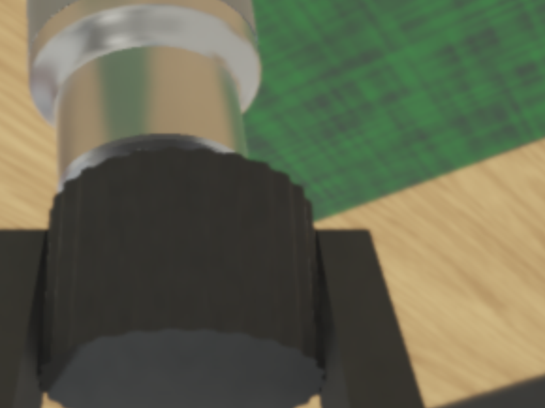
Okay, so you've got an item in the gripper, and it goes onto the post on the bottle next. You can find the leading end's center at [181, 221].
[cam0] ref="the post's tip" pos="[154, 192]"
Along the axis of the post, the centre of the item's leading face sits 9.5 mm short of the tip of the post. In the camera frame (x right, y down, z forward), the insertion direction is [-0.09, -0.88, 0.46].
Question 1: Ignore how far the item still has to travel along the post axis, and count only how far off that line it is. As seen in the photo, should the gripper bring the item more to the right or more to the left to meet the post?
It should bring it more to the left.
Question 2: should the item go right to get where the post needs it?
no
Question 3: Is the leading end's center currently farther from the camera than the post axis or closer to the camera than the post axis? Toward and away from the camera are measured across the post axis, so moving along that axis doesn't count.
Closer
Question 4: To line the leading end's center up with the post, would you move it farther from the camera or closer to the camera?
Farther
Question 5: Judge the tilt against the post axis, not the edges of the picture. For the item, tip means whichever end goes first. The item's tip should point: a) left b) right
a
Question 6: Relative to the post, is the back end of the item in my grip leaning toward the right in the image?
No
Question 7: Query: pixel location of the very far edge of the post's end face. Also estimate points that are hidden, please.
[159, 236]
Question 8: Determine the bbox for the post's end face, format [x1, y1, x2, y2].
[62, 139, 246, 237]
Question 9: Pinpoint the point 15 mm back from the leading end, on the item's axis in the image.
[181, 340]
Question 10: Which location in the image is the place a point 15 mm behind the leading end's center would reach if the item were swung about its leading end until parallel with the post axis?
[193, 340]
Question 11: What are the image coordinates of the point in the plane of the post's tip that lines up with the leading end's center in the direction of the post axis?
[174, 154]
